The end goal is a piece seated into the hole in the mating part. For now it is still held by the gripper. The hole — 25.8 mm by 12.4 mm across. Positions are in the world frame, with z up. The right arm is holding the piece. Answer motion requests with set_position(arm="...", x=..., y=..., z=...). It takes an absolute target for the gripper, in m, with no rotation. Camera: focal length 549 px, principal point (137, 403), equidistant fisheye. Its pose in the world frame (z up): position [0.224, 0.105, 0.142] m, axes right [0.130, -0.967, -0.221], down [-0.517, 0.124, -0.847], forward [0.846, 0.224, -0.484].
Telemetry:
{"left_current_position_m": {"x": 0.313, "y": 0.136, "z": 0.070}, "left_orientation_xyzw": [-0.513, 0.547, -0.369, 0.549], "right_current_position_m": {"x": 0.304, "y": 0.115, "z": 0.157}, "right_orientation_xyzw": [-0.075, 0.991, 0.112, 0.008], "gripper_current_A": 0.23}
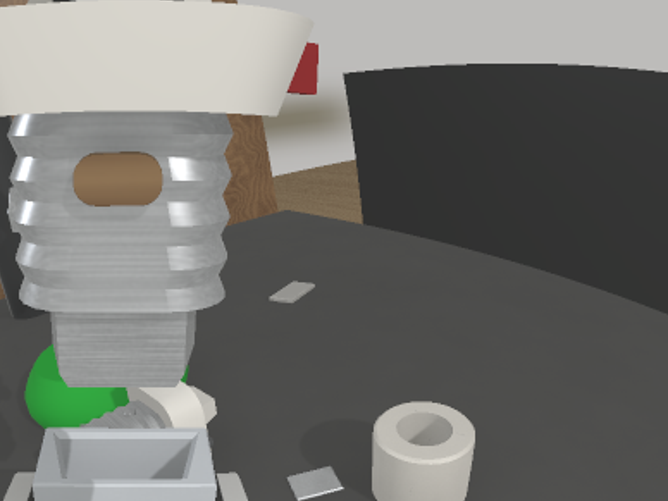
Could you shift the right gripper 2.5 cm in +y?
set_position(arm="right", x=0.304, y=0.140, z=0.157)
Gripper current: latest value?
0.23 A
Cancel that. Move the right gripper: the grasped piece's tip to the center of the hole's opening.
set_position(arm="right", x=0.304, y=0.119, z=0.140)
